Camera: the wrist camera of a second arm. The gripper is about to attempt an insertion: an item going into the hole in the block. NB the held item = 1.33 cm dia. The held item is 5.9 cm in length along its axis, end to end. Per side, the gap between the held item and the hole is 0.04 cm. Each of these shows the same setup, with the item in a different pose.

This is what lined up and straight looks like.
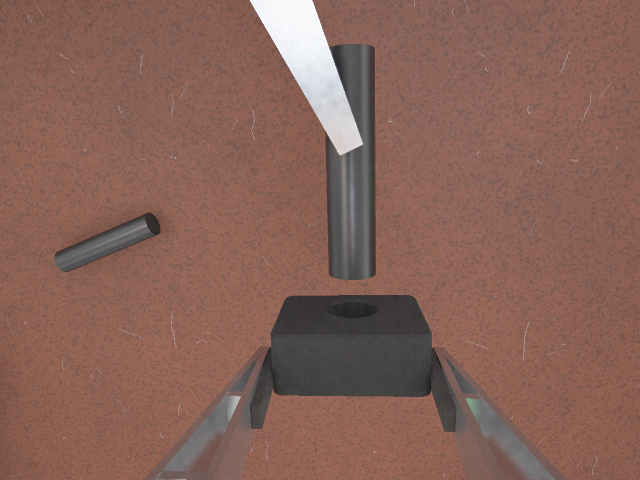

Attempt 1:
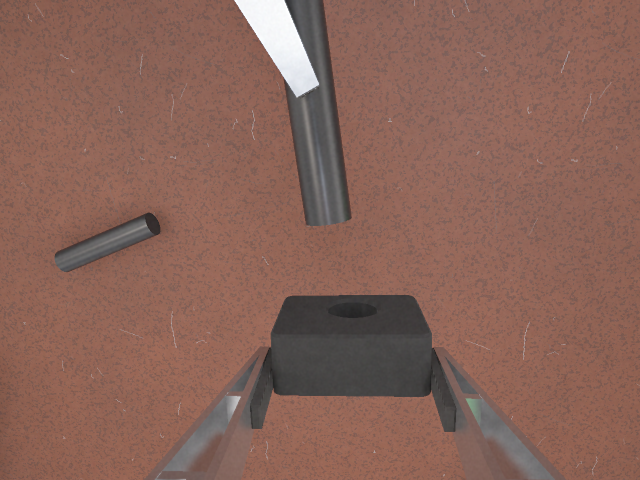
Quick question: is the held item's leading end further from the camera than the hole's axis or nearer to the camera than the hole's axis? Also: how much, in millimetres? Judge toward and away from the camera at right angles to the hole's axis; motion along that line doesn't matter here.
4 mm further
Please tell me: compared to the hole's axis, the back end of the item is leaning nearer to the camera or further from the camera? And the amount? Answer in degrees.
2° nearer
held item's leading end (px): [328, 220]
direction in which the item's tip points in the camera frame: [0.14, 0.97, 0.20]

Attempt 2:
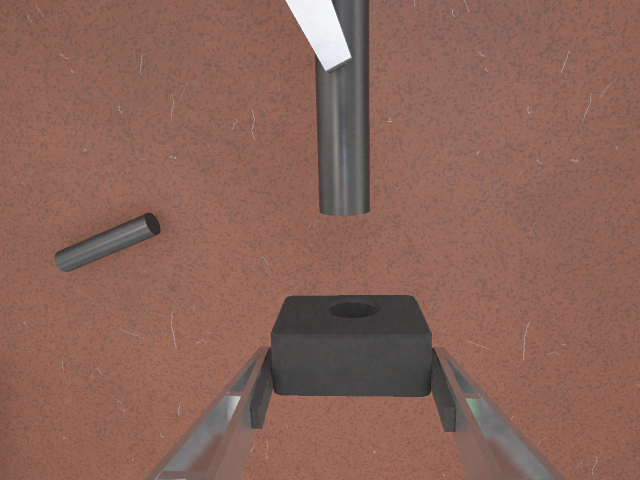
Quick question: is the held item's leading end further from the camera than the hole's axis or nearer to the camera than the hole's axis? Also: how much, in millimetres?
5 mm nearer
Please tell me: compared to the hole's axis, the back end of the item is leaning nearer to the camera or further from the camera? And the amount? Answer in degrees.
3° nearer
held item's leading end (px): [344, 211]
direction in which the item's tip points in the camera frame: [0.03, 0.97, 0.23]

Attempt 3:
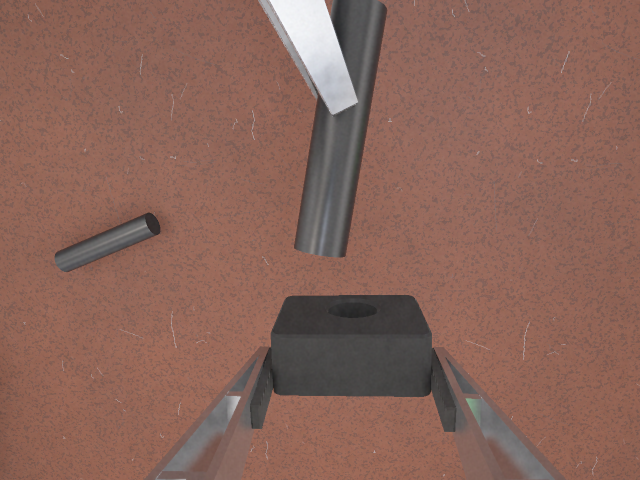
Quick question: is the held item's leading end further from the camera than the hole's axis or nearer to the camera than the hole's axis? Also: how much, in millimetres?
12 mm nearer
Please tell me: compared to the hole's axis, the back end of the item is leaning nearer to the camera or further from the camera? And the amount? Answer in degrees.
5° further
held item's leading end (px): [319, 251]
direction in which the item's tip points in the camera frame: [-0.16, 0.98, 0.10]

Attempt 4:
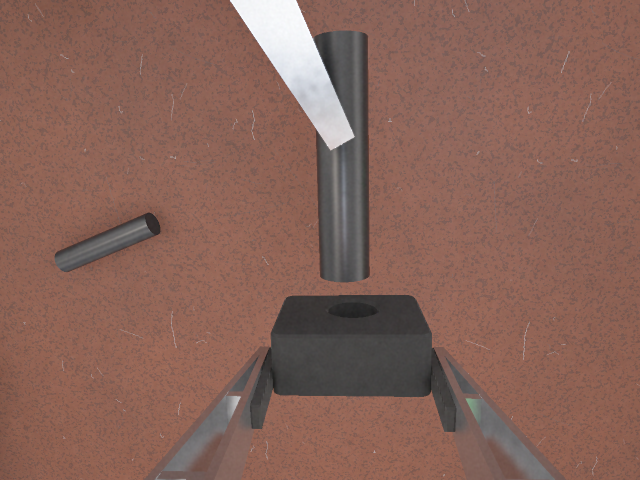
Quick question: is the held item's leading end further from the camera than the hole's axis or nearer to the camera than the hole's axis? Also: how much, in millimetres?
7 mm nearer
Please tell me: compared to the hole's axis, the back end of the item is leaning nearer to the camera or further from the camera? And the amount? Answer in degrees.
0°
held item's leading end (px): [344, 275]
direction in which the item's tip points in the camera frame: [0.03, 0.98, 0.18]

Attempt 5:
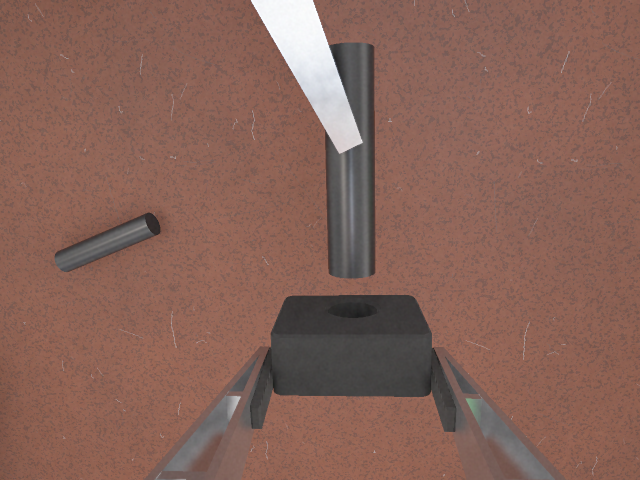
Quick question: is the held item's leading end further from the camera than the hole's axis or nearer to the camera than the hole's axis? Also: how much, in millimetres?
0 mm
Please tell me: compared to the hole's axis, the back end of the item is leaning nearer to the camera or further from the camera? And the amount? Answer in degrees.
0°
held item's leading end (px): [351, 271]
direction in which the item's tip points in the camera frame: [0.03, 0.98, 0.18]

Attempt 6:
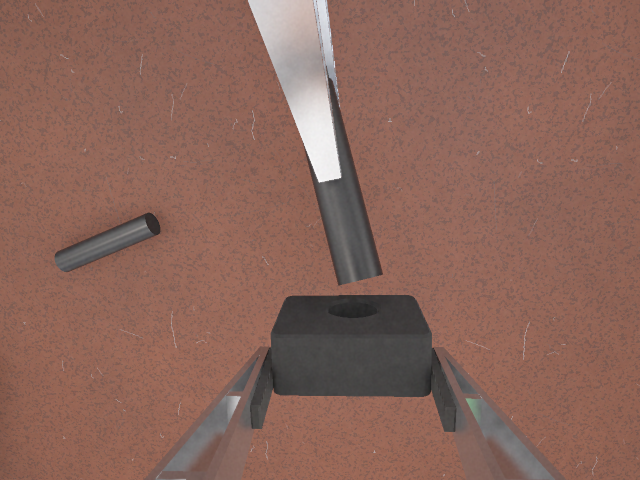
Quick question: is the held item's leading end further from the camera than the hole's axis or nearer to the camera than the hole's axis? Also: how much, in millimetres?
2 mm further
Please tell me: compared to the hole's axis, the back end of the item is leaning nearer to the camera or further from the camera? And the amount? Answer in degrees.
16° further
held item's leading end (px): [360, 280]
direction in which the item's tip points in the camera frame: [0.24, 0.96, -0.12]

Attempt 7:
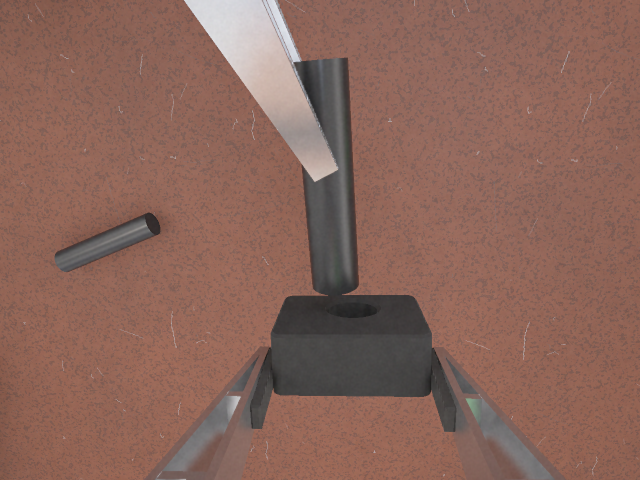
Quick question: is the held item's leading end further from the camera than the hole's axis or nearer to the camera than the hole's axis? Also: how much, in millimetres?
0 mm
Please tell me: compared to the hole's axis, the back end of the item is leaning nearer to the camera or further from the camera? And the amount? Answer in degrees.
10° nearer
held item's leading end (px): [335, 284]
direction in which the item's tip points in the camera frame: [0.08, 0.94, 0.35]
